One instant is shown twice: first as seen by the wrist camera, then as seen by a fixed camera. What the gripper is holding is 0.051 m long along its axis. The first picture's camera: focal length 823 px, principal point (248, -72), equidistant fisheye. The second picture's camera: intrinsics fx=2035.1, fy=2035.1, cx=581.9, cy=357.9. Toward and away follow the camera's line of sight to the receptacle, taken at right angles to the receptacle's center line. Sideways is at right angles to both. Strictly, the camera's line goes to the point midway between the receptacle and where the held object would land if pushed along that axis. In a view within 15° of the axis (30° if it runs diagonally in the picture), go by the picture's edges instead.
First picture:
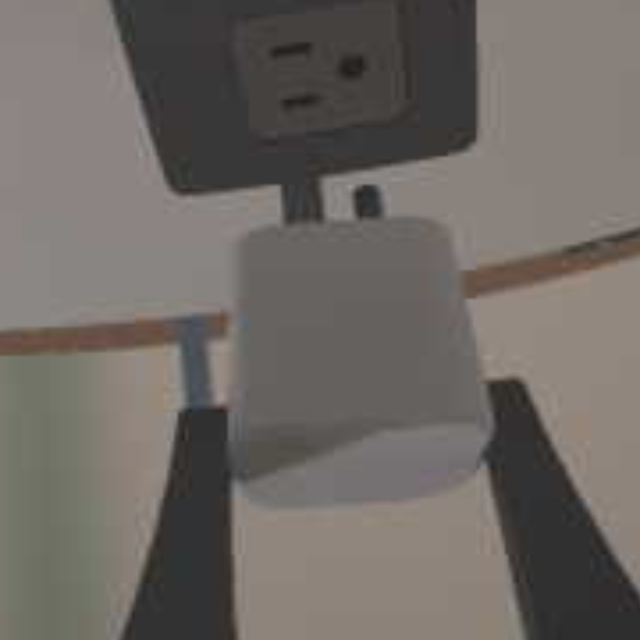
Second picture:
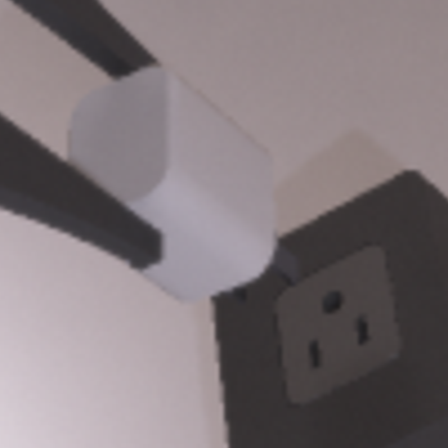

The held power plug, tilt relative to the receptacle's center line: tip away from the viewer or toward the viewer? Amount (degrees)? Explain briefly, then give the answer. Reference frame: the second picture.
If it were straight, the held power plug would be seen about 48° from end-on
It's seen about 46° from end-on
Its rear end leans 48 - 46 = 2° toward the viewer, so its tip points away from the viewer
Answer: 2° away

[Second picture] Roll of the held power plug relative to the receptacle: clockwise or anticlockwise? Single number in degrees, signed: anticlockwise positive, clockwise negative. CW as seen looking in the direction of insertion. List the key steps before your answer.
Across its tip, its midline runs from (241, 273) to (298, 251)
Matched to the receptacle, that would run from (242, 276) to (298, 248)
So it's rolled about 7° clockwise
Answer: -7

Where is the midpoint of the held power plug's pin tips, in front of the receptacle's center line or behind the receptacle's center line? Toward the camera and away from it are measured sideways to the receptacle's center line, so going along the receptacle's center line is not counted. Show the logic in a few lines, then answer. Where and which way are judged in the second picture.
The second picture: tip at (270, 262), receptacle at (335, 323)
The first picture: tip at (331, 194), receptacle at (322, 72)
Let g be the gap along the axis, d the offset away from the second picture's camera, and s the offset downward in the second picture
s ≈ -1.9 mm
In the second picture it looks 18.5 mm out along the axis: 0.71 g + 0.7 d = 18.5
In the first picture it looks 20.5 mm out along the axis: 0.59 g - 0.44 d - 0.67 s = 20.5
Solving: g = 29.8 mm, d = -3.8 mm
Answer: in front
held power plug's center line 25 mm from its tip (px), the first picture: (344, 315)
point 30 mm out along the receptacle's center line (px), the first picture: (340, 178)
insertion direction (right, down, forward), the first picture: [-0.03, -0.44, 0.90]
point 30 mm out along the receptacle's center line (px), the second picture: (253, 261)
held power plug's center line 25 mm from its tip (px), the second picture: (198, 206)
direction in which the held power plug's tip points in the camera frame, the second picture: [0.45, 0.41, 0.80]
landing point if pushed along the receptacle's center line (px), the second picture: (350, 323)
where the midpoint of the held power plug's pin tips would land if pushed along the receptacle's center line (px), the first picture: (314, 88)
